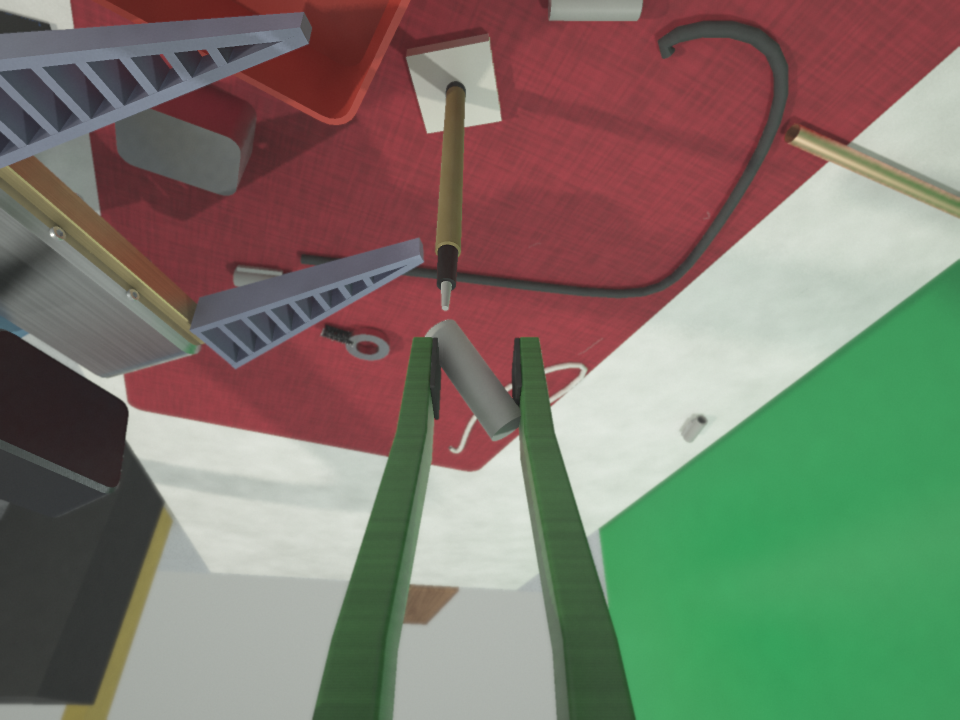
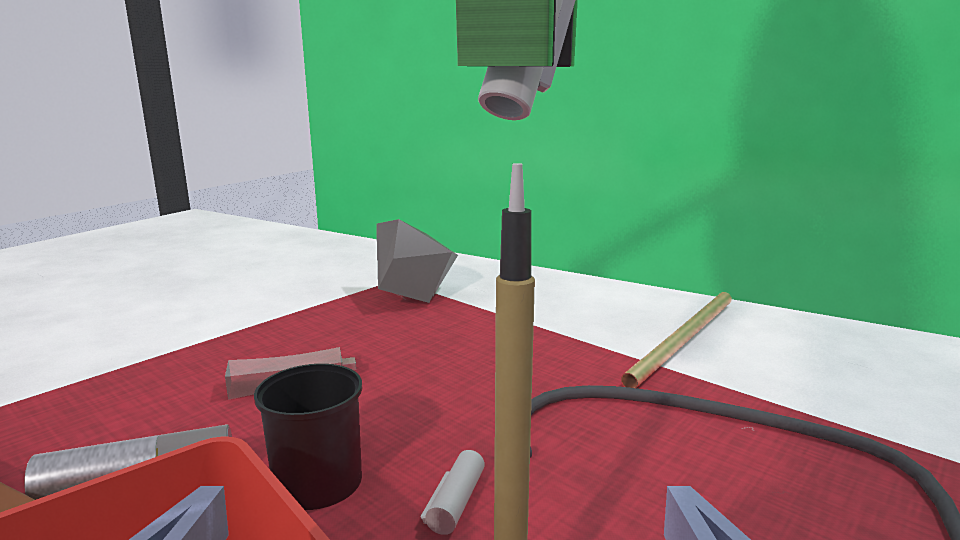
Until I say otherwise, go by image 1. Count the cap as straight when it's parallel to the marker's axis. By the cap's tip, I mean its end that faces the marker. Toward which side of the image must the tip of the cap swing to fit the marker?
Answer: Right
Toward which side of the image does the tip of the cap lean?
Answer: Left
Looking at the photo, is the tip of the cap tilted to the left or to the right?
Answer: To the left.
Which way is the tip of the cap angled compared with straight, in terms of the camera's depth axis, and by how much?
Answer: Toward the camera, 5°
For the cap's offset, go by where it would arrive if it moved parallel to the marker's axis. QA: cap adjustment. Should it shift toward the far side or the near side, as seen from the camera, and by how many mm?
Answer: Far side, 3 mm
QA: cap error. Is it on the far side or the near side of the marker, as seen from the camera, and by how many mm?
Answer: Near side, 3 mm
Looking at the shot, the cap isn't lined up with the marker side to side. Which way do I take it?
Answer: Right
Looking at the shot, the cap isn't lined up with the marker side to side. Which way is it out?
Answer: Left
